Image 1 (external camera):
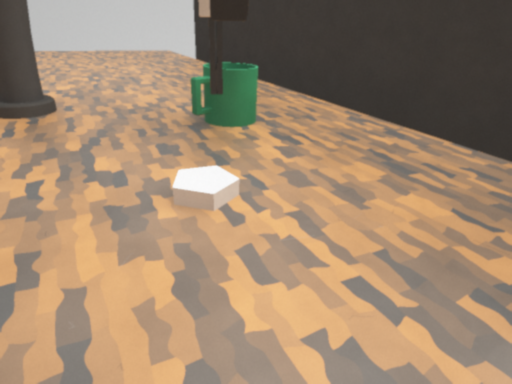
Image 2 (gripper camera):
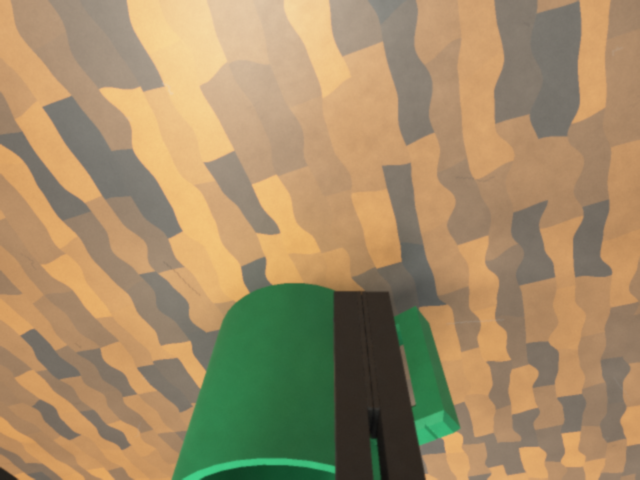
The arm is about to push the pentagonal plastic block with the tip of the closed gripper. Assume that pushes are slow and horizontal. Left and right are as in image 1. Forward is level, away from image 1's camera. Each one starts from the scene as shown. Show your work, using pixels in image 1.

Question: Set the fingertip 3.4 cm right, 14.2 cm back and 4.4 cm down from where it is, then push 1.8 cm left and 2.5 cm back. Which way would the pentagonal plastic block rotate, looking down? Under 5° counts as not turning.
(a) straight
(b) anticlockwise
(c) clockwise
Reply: Center of mass: [204, 186]
Path: [236, 167] to [216, 177]
The line of the push goes through the center of mass.
That leaves almost no lever to turn it.
Answer: a

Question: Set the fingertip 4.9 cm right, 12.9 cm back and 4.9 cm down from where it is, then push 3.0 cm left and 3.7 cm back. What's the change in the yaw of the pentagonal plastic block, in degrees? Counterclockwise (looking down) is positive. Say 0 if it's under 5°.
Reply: Center of mass: [204, 186]
Path: [251, 166] to [219, 180]
The line of the push goes through the center of mass.
That leaves almost no lever to turn it.
Answer: 0

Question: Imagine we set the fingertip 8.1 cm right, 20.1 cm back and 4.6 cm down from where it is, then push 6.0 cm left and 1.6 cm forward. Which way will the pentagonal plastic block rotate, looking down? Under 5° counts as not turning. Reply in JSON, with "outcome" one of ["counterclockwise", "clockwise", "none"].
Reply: Center of mass: [204, 186]
Path: [287, 197] to [219, 186]
The line of the push goes through the center of mass.
That leaves almost no lever to turn it.
Answer: {"outcome": "none"}
